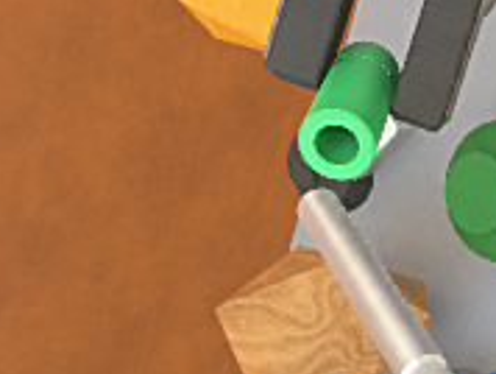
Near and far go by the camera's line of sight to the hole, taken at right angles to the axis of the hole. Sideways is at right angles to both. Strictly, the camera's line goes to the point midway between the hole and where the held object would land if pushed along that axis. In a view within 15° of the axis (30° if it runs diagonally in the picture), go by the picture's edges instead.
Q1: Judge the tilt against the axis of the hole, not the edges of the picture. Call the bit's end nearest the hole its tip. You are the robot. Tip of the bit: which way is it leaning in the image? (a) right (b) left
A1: b
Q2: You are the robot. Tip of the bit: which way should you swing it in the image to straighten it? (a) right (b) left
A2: a
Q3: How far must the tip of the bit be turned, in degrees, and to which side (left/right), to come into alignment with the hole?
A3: 29.6 degrees, right
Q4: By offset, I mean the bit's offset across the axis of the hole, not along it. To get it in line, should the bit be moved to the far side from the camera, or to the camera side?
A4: To the camera side, 1.1 mm.
